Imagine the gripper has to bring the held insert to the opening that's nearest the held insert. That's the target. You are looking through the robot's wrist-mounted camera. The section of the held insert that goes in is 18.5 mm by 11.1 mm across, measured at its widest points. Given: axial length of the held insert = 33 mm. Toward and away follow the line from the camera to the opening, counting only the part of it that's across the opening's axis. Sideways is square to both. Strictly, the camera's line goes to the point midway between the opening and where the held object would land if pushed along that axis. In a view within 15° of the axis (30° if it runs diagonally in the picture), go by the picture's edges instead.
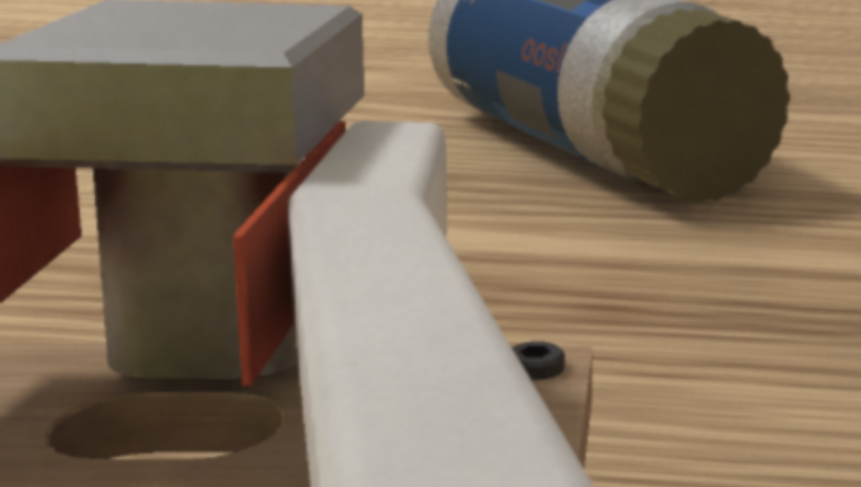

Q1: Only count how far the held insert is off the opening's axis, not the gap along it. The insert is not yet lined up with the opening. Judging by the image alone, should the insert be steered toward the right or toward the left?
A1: Toward the left

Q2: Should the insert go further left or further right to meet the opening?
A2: left

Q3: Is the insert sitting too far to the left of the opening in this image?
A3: No

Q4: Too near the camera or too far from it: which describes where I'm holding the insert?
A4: Too far from it.
